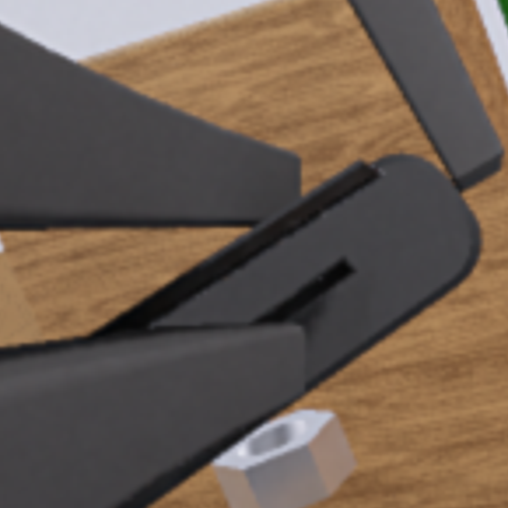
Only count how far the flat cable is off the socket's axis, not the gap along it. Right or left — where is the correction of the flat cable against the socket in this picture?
Left

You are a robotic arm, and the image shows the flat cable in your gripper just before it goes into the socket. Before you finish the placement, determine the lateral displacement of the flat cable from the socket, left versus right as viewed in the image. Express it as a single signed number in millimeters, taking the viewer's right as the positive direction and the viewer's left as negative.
+4 mm

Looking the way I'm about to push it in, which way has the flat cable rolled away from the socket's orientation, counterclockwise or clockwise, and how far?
Clockwise, 2°.

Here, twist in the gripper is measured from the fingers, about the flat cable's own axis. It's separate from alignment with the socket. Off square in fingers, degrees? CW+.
-32°

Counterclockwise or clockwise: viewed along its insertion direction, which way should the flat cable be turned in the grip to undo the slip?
It should be turned clockwise in the grip.

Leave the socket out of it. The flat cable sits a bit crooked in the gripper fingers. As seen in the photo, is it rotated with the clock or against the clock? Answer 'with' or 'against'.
against

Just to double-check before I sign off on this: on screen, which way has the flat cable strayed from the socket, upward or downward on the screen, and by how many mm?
Upward, 9 mm

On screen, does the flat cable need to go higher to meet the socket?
No

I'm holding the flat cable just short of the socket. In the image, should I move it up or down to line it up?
down
